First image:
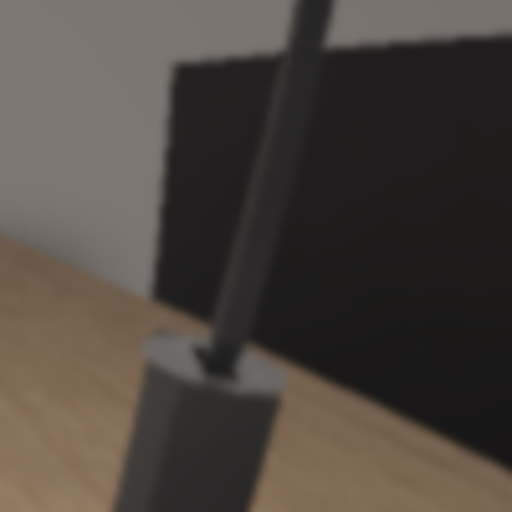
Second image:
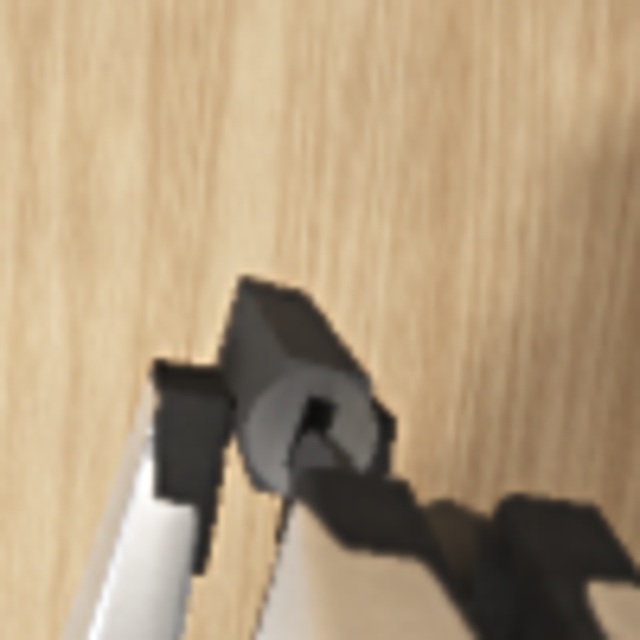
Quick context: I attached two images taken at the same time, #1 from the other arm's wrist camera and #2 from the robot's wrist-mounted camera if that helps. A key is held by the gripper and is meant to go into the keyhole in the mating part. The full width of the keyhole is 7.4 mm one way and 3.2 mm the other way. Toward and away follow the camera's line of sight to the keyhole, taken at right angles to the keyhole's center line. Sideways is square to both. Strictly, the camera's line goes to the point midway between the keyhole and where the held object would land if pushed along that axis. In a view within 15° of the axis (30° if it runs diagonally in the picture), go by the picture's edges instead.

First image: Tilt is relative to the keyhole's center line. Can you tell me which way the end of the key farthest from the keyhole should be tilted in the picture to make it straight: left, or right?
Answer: Left

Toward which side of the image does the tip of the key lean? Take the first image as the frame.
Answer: Left
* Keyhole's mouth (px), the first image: (214, 362)
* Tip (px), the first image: (218, 366)
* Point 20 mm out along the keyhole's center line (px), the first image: (263, 125)
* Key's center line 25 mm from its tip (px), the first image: (298, 66)
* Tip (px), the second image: (307, 450)
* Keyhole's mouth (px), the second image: (311, 435)
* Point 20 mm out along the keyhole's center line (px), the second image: (346, 504)
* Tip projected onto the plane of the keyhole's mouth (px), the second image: (307, 449)
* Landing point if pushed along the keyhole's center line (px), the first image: (217, 369)
